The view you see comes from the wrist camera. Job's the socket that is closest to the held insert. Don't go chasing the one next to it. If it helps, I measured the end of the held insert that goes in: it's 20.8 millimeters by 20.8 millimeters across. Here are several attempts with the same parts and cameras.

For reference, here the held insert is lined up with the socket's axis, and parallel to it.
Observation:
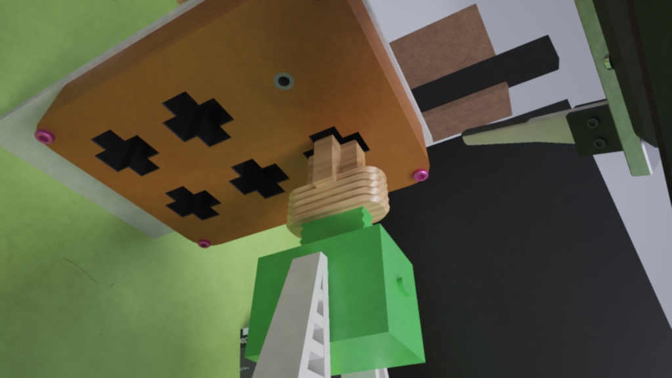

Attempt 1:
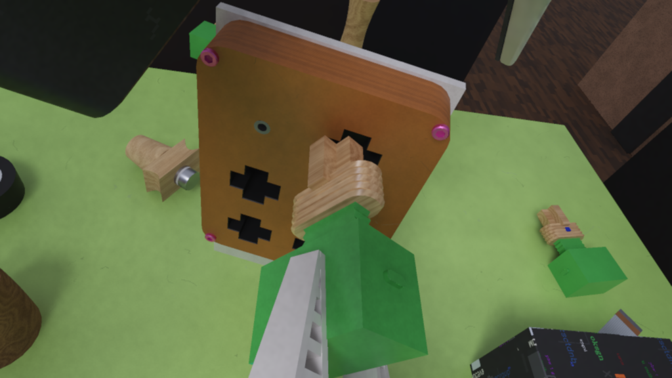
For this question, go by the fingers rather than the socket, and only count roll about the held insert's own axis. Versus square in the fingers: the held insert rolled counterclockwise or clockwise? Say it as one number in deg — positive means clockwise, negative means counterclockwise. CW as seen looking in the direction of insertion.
-15

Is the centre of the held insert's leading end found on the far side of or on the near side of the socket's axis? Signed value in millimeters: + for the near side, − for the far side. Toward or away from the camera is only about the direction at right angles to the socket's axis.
4.0

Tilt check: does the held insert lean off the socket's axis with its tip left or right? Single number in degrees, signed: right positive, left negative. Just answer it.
-12

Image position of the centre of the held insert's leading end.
(335, 153)

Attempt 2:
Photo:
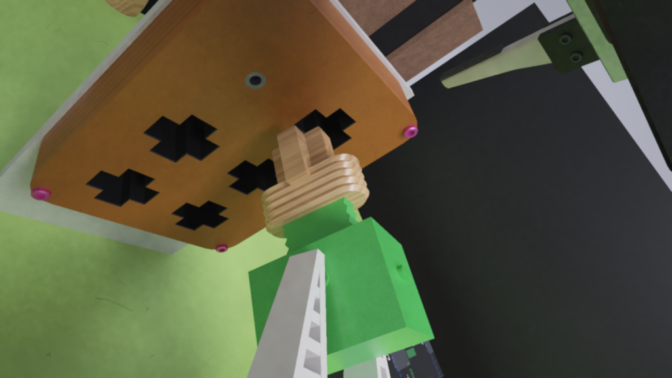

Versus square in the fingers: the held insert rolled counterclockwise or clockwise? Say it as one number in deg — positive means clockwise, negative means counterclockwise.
-1

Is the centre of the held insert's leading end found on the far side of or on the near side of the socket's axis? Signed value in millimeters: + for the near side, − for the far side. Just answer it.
5.3

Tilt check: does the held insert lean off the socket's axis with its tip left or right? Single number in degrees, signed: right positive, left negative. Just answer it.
-1

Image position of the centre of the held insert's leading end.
(300, 143)
